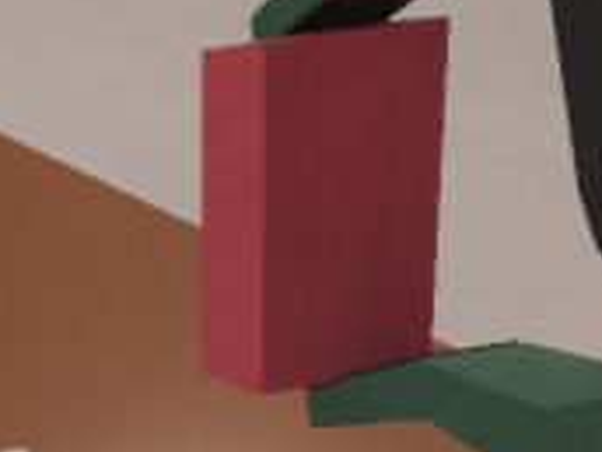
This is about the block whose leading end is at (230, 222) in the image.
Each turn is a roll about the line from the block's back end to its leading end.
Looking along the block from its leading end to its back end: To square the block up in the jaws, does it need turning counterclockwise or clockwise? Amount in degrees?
counterclockwise, 19°
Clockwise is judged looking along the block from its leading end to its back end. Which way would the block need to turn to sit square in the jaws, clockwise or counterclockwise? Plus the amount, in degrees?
counterclockwise, 19°
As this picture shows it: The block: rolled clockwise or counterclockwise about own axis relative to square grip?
clockwise
